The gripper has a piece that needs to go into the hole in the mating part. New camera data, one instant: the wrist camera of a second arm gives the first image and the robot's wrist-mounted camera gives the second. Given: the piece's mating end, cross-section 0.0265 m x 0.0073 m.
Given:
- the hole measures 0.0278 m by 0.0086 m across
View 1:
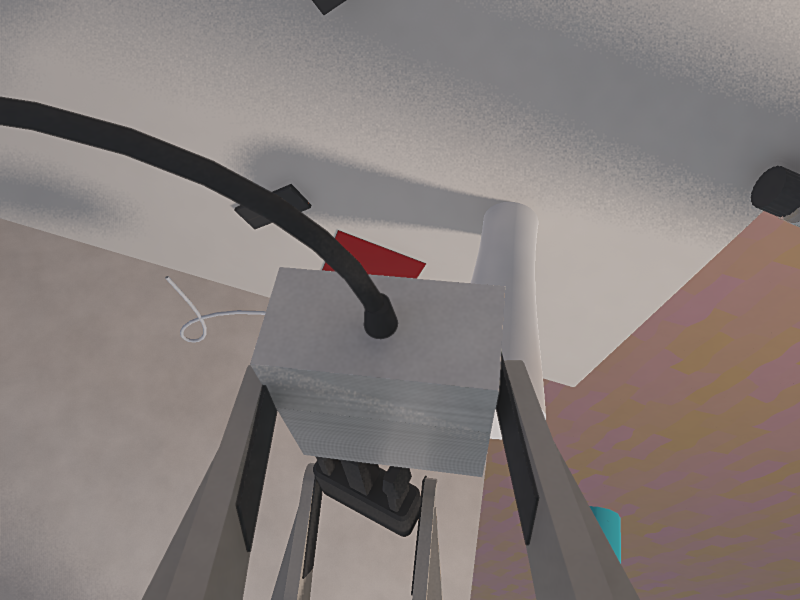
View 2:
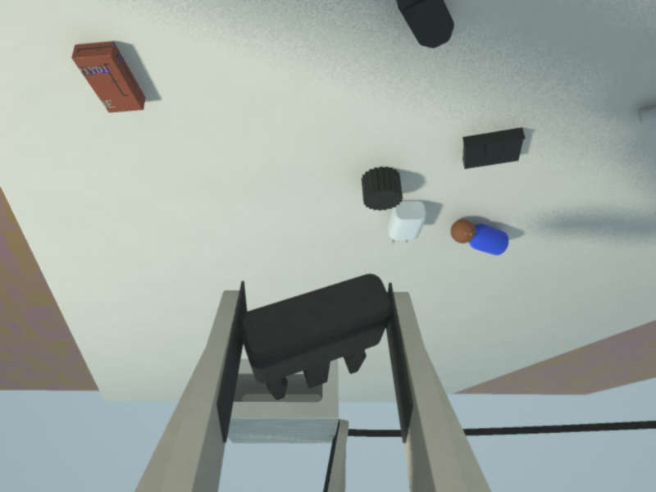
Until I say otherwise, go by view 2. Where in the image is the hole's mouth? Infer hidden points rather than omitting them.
(277, 387)
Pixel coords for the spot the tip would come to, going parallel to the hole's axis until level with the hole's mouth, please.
(313, 389)
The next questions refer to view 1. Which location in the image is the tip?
(356, 447)
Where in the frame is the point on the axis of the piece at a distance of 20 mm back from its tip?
(363, 474)
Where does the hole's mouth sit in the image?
(397, 424)
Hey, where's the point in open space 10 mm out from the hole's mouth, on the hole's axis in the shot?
(400, 440)
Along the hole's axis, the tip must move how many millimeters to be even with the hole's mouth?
17.4 mm
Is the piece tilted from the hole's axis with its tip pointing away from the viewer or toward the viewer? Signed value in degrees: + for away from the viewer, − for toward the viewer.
1
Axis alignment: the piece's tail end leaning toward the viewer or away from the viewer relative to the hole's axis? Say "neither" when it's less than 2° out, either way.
neither
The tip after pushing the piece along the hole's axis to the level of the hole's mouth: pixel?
(346, 421)
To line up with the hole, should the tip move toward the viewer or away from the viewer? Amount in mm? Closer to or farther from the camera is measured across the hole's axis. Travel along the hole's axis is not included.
Toward, 4.0 mm
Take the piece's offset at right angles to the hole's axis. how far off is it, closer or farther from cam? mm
farther, 4.0 mm
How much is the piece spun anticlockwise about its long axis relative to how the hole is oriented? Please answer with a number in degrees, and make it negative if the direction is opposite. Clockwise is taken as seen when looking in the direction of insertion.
20
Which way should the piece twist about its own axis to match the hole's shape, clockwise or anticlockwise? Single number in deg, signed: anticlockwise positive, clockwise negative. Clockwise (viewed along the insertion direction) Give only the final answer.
-20
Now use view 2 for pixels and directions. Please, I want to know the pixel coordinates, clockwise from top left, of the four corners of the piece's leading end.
(268, 374), (349, 347), (358, 371), (275, 400)
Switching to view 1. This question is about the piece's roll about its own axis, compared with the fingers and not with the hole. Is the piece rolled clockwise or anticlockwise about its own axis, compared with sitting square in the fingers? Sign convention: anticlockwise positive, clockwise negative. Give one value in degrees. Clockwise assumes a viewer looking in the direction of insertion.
20
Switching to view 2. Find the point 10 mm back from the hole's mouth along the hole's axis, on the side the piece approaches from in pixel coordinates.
(275, 378)
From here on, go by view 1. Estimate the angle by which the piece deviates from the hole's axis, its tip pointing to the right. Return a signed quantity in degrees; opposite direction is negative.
1
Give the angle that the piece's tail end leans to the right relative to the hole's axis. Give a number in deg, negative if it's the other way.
-1
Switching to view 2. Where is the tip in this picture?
(313, 373)
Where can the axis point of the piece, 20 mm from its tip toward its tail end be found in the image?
(314, 351)
